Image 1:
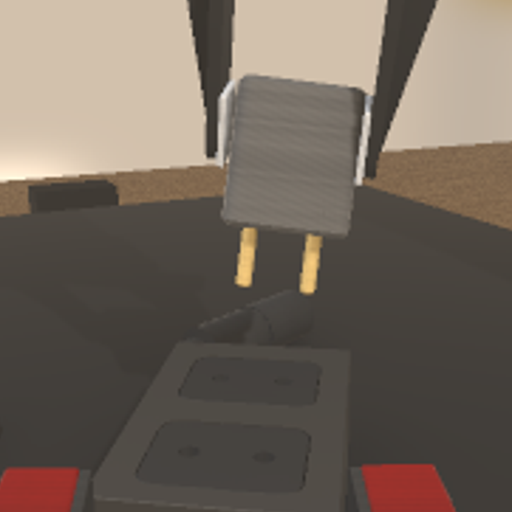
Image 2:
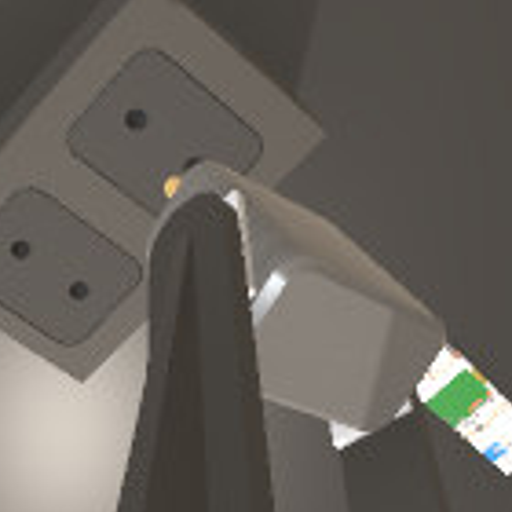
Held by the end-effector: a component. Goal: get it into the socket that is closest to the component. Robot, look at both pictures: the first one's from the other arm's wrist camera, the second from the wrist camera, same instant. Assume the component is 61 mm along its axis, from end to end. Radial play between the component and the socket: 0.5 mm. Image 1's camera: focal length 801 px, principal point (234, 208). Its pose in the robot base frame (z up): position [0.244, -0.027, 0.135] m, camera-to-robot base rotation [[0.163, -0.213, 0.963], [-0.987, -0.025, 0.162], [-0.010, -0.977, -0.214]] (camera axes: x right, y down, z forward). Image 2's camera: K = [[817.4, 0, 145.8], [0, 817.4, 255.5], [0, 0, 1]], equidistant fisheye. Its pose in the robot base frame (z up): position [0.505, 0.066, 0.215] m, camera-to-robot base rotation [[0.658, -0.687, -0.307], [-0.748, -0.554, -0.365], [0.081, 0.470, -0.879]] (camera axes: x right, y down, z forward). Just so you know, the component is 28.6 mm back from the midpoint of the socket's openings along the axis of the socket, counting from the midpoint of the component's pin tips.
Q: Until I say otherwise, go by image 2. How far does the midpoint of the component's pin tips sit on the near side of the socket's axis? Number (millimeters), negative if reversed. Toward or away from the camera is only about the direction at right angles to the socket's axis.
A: -5
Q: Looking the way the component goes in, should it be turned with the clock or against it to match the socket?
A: With it
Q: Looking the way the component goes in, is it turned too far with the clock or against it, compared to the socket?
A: Against it
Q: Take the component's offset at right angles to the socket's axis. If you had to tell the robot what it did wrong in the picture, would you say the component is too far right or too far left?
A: I'd say it's too far right.
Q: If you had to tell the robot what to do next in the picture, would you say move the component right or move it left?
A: I'd say move it left.
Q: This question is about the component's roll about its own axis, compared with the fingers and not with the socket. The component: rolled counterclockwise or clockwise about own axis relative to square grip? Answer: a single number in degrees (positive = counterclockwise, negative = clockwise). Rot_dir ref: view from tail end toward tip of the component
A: 10
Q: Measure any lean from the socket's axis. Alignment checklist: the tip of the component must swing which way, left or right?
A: right
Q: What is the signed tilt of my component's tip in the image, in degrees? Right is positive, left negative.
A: -10°
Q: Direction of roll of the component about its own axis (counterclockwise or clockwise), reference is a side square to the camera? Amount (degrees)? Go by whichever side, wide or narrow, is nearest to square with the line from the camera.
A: Counterclockwise, 20 degrees
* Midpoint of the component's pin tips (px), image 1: (275, 289)
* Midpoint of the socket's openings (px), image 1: (251, 379)
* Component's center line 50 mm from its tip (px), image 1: (296, 121)
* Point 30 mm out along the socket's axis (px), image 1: (251, 285)
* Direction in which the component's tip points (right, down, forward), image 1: [-0.12, 0.99, 0.09]
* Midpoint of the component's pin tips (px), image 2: (210, 204)
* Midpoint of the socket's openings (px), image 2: (166, 143)
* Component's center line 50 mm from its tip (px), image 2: (313, 321)
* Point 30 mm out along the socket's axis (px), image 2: (181, 194)
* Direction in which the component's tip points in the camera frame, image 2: [-0.26, -0.42, 0.87]
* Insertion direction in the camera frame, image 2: [-0.08, -0.47, 0.88]
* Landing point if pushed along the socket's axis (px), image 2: (192, 155)
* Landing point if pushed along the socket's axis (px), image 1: (275, 378)
